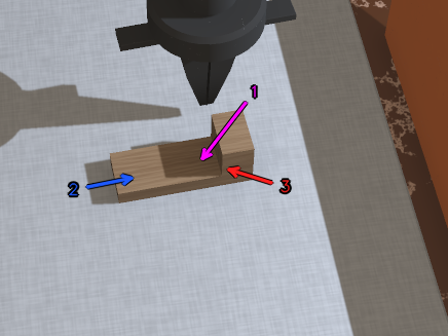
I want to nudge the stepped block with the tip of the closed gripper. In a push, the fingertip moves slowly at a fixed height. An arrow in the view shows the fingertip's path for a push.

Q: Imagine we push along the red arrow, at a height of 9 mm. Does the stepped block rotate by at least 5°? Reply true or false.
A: true
